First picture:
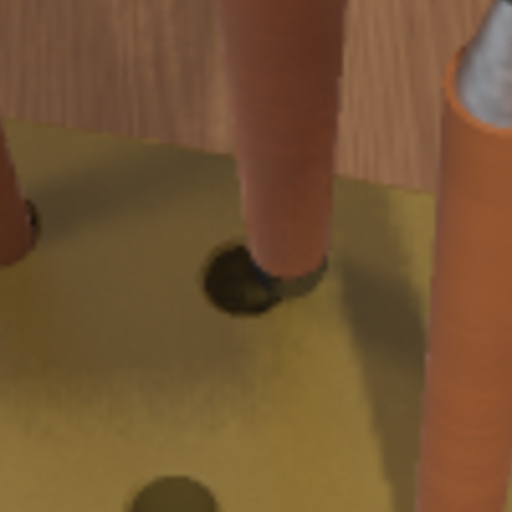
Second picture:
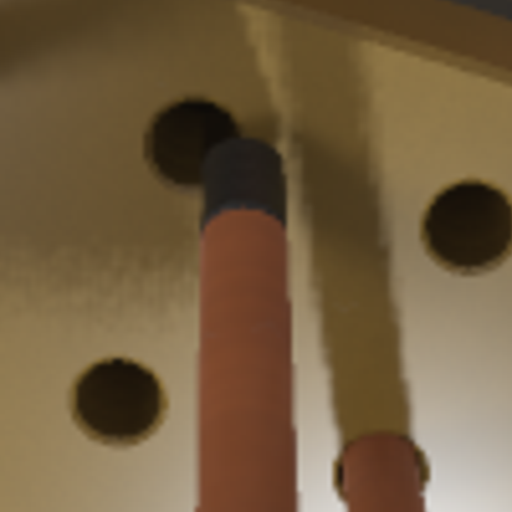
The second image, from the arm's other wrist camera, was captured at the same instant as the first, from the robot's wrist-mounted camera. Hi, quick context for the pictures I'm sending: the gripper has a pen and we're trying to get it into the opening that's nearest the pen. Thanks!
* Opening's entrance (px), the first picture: (246, 276)
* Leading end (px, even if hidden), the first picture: (289, 263)
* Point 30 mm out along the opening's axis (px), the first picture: (226, 95)
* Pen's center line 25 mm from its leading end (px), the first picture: (287, 204)
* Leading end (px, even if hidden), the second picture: (243, 164)
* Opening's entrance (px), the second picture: (195, 145)
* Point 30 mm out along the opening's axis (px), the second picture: (183, 250)
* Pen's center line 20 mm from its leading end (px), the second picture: (244, 310)
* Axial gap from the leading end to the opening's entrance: 3.3 mm
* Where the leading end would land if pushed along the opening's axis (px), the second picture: (243, 154)
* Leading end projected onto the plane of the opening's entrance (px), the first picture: (290, 281)
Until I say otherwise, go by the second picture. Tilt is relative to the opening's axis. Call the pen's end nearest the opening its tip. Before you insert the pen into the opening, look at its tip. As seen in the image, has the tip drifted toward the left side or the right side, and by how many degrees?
The left side, 2 degrees
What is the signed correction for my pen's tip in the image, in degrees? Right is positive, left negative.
2°
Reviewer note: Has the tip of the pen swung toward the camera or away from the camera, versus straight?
The tip has swung 20° toward the camera.
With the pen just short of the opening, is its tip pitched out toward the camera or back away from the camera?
Out toward the camera
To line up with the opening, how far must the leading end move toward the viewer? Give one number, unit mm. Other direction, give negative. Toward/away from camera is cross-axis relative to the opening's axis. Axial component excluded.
0.5
